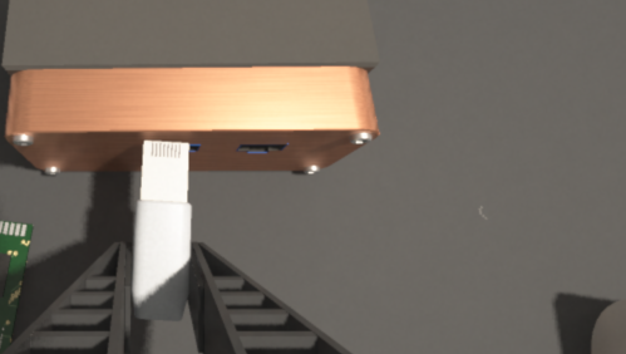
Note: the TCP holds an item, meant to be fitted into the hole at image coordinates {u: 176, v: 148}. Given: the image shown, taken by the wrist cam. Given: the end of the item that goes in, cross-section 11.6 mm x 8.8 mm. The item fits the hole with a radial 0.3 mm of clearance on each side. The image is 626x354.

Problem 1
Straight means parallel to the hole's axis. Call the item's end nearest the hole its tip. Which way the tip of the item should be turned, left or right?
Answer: It should be turned to the left.
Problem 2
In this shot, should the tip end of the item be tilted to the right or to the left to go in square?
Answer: It should be tilted to the left.
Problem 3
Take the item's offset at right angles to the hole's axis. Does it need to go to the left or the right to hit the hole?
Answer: right
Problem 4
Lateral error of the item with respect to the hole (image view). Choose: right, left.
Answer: Left
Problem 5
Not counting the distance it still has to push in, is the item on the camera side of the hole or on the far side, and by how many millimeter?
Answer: On the camera side, 9 mm.
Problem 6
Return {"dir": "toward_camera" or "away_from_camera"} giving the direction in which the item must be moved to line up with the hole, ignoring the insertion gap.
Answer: {"dir": "away_from_camera"}
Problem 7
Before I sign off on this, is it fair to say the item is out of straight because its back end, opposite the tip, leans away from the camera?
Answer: Yes
